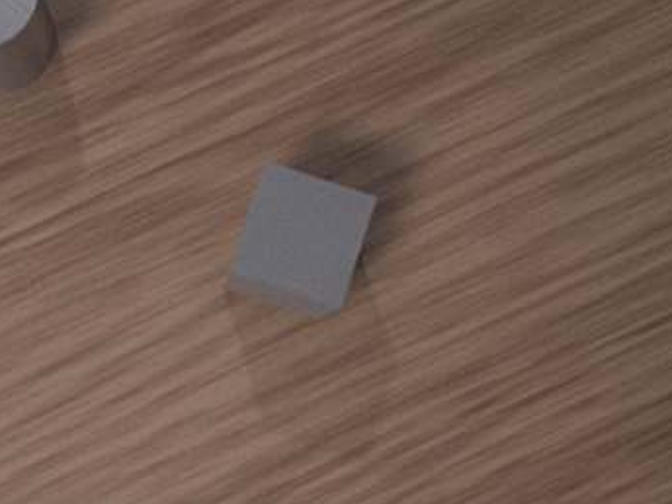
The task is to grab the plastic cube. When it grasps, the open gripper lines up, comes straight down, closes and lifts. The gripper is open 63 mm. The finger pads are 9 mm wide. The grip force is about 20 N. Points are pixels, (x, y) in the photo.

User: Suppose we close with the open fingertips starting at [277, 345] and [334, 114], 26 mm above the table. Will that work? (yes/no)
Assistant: yes
